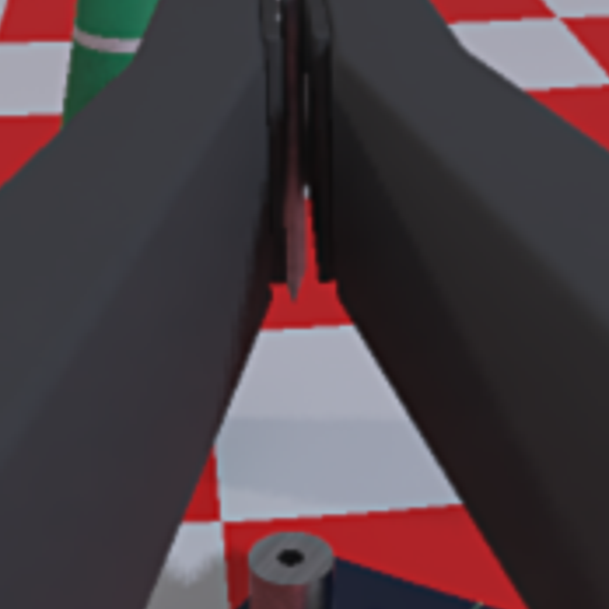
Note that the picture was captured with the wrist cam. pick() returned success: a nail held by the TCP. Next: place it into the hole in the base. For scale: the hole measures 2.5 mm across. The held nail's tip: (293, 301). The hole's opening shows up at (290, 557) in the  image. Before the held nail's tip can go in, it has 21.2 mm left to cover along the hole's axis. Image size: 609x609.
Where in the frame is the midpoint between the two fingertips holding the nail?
(291, 79)
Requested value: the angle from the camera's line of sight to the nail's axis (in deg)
60°
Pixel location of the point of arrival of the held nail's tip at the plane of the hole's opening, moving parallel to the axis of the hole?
(296, 483)
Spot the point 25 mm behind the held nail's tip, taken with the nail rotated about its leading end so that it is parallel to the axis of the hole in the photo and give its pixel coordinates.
(289, 46)
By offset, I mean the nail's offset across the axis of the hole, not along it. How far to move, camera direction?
12 mm toward the camera.
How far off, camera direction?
12 mm too far from the camera.
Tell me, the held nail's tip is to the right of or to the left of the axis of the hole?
right
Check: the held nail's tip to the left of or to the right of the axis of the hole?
right
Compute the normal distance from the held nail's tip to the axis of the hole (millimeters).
12 mm
